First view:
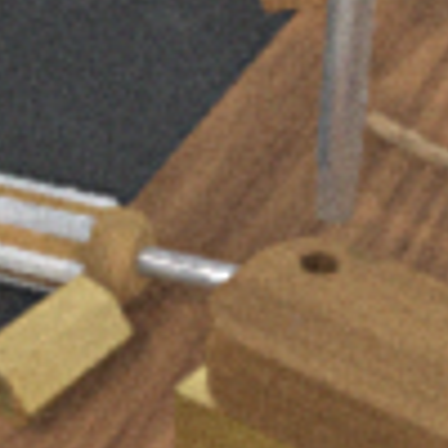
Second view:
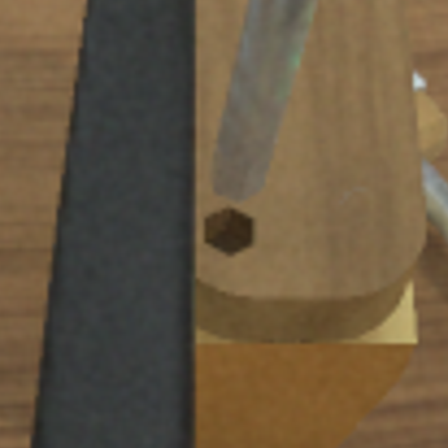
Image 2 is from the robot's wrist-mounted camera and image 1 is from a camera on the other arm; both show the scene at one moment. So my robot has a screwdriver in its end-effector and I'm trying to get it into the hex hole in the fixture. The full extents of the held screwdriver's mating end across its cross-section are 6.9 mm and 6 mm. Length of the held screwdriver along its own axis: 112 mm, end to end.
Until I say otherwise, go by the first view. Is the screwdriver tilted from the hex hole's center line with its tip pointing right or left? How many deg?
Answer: right, 1°
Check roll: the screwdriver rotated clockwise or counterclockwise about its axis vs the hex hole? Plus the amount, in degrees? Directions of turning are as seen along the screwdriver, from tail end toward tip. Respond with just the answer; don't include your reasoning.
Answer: counterclockwise, 6°
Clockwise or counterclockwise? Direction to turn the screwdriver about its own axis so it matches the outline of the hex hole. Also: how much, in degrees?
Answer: clockwise, 6°
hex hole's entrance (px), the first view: (319, 263)
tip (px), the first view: (334, 214)
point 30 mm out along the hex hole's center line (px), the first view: (335, 101)
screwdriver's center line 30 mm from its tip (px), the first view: (347, 48)
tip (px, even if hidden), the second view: (235, 180)
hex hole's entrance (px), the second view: (229, 230)
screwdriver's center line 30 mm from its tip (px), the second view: (270, 47)
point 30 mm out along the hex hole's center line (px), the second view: (247, 113)
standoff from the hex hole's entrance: 1.04 cm
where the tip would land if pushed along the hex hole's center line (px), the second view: (230, 218)
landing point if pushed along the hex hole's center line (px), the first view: (328, 268)
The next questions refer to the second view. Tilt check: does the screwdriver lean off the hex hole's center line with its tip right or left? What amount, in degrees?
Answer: left, 3°
